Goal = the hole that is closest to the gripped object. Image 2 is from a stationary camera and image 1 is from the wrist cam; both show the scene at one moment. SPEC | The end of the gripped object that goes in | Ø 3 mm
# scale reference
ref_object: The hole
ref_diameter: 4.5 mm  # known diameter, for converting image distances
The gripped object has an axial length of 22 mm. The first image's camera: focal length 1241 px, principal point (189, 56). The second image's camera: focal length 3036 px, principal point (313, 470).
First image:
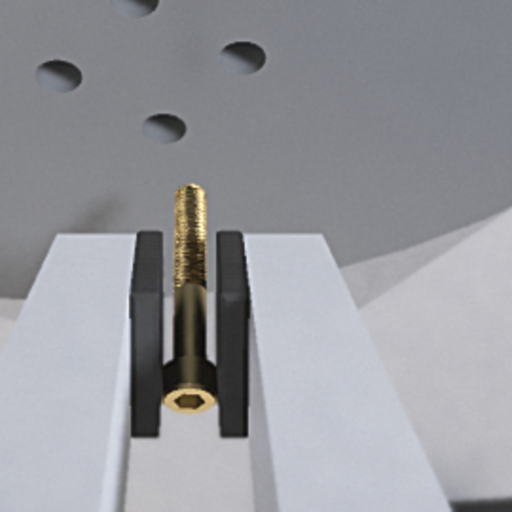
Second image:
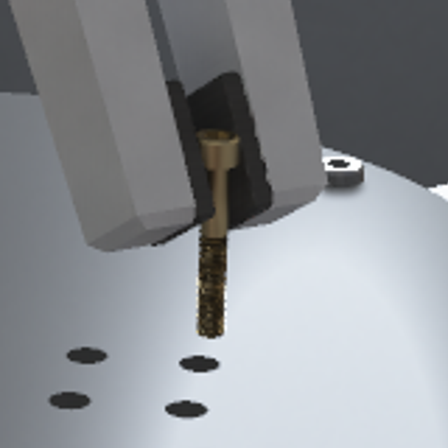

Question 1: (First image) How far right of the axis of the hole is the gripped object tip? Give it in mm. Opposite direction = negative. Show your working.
Tip at (190, 193), hole at (163, 128)
Gap along the axis ≈ 8.1 mm
Pushed straight in, it lands at (190, 128)
Its miss has a component of 26.5 px right
Scale that way ≈ 10.2 px/mm
Offset = 26.5 / 10.2 = 2.6 mm
Answer: 2.6
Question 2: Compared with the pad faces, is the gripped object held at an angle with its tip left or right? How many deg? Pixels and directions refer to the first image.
0°
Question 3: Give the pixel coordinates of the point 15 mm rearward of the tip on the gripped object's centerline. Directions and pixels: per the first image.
(189, 332)
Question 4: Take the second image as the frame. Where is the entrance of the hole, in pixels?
(186, 409)
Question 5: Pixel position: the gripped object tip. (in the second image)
(210, 333)
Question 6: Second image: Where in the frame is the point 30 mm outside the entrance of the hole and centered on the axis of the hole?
(195, 134)
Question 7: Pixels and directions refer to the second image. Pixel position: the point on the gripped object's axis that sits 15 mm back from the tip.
(214, 196)
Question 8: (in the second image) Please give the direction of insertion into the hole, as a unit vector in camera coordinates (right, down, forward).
[-0.05, 0.91, 0.42]
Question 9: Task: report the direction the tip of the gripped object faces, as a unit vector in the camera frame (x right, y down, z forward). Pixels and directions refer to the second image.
[-0.04, 0.90, 0.43]
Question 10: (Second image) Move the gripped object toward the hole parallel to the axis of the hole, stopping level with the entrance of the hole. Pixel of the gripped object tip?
(207, 404)
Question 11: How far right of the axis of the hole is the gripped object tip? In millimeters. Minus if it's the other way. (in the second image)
2.2
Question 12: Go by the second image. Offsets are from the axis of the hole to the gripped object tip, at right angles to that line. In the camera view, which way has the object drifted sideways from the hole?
To the right
